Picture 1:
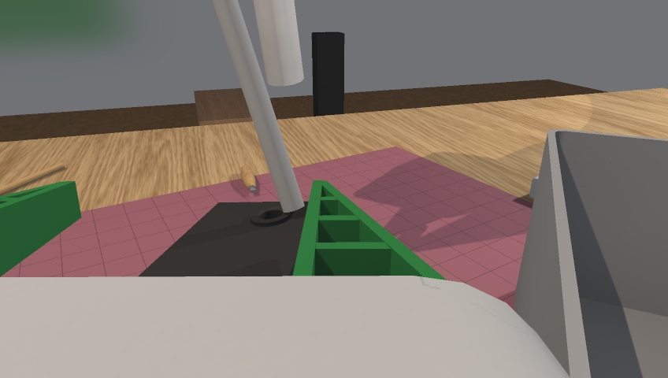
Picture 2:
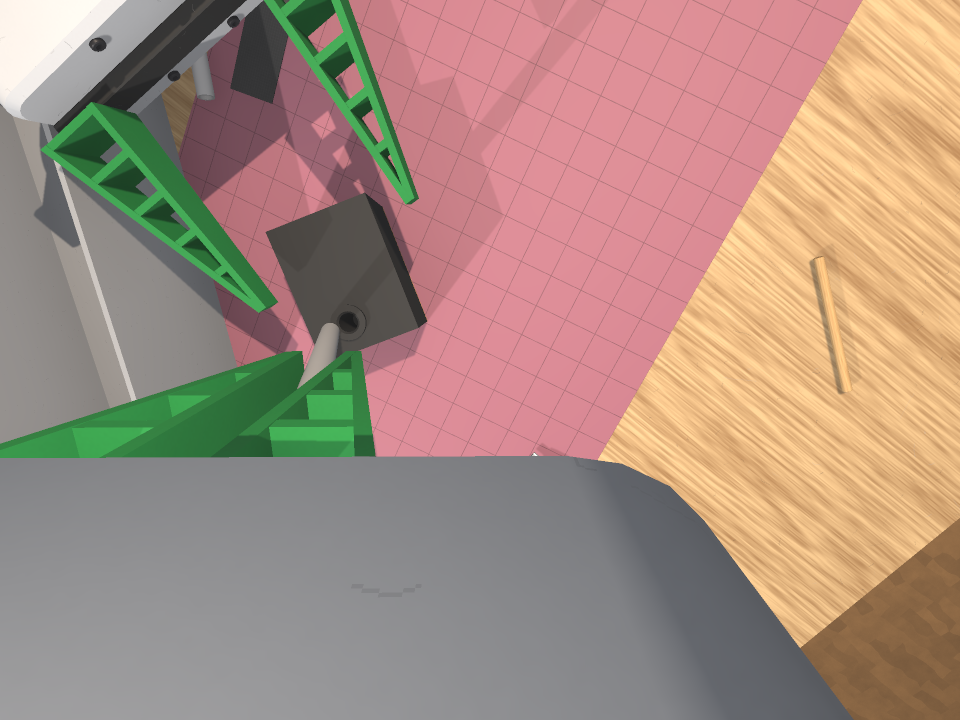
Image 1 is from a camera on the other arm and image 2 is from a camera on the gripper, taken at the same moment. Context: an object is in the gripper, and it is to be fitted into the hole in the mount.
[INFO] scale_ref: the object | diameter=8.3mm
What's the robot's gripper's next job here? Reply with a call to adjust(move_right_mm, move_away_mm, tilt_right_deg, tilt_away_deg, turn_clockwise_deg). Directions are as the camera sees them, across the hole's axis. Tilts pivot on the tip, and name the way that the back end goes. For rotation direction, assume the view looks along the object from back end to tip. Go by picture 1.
adjust(-8.6, 2.6, 8, -12, 0)
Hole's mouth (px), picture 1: x=271, y=212
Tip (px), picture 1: x=293, y=208
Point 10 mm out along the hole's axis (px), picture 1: x=266, y=188
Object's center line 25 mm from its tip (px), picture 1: x=272, y=144
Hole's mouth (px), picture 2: x=348, y=322
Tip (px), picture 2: x=330, y=331
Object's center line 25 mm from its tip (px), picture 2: x=327, y=340
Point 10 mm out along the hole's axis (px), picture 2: x=341, y=324
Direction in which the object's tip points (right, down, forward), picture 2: [-0.25, -0.21, 0.94]
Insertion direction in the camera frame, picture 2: [0.00, -0.16, 0.99]
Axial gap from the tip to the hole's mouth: 1.2 mm
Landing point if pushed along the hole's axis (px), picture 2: x=331, y=331
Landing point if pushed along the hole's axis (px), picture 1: x=294, y=211
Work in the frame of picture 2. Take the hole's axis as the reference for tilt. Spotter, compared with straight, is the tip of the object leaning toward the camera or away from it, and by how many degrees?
Away from the camera, 13°
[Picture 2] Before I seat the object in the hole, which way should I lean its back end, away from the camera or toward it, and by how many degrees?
Away from the camera, by 13 degrees.
